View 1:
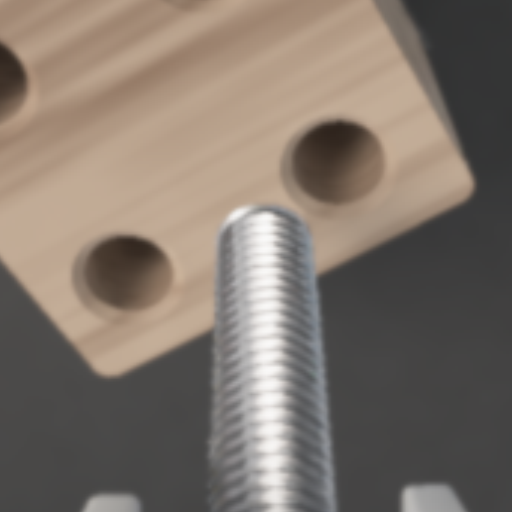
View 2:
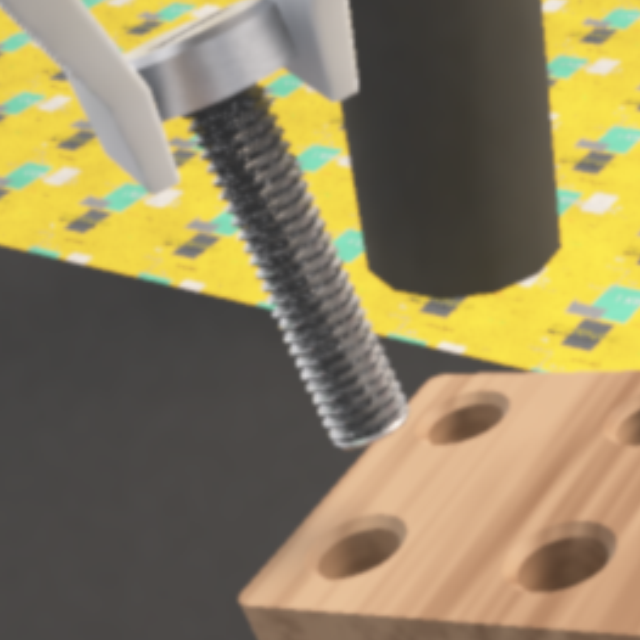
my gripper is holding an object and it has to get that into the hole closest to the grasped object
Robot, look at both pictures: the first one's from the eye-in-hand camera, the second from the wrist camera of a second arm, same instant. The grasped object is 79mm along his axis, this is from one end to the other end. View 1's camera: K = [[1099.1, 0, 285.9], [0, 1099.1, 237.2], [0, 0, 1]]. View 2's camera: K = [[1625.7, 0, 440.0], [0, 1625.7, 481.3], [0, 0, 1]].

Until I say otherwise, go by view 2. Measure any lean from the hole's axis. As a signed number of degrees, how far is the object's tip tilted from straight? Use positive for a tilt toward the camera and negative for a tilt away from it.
+7.0°
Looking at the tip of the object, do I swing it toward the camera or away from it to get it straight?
Away
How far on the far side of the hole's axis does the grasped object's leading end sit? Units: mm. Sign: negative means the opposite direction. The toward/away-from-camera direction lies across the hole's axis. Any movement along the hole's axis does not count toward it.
+7.6
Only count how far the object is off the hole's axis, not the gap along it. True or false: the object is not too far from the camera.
False
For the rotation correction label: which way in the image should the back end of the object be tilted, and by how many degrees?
Right, 2.6°
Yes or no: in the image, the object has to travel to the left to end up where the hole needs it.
Yes
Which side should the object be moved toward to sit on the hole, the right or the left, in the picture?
left
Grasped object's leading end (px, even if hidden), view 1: (264, 240)
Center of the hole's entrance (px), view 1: (339, 168)
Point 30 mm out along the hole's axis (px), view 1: (352, 258)
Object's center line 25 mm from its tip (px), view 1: (267, 347)
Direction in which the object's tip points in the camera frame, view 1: [-0.03, -0.61, 0.79]
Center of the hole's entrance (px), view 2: (355, 546)
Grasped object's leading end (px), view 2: (373, 428)
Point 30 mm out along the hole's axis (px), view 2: (299, 413)
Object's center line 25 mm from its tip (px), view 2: (319, 310)
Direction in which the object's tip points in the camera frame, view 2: [0.38, 0.85, 0.38]
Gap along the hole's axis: 17.7 mm
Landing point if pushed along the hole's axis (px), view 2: (403, 505)
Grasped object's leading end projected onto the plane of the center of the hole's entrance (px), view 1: (263, 189)
